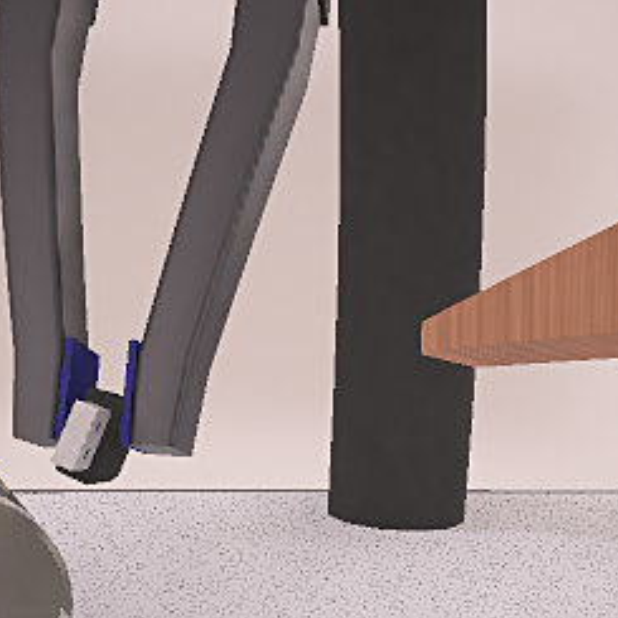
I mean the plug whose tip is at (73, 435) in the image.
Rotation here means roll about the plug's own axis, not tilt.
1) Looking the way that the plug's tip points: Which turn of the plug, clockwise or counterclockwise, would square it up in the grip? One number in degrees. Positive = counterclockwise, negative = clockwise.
-20
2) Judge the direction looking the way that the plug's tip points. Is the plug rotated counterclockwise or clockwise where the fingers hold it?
Counterclockwise
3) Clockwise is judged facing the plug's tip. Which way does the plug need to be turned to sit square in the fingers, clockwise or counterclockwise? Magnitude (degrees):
20° counterclockwise
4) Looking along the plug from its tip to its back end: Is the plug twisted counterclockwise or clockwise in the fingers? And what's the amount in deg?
20° clockwise
